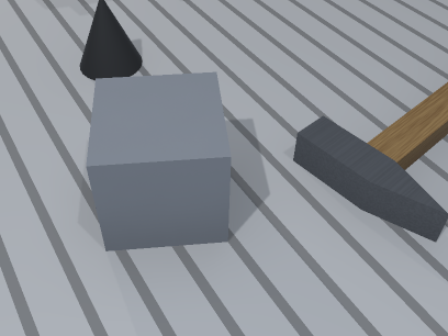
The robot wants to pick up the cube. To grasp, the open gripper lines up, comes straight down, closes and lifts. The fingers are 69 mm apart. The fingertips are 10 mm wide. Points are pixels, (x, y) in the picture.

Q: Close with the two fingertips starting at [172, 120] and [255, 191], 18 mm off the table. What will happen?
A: It slips out as the fingers close.
